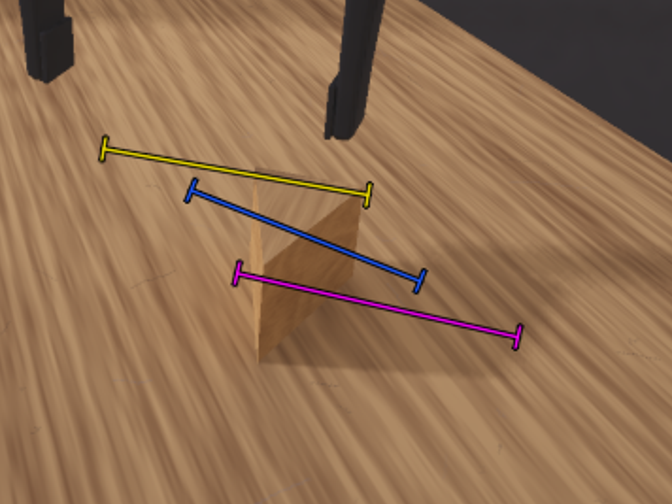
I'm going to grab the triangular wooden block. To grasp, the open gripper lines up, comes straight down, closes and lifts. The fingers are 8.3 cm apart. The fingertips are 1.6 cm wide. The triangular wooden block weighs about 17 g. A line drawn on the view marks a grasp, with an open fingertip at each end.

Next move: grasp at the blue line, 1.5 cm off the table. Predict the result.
It's held firmly, and lifts cleanly.
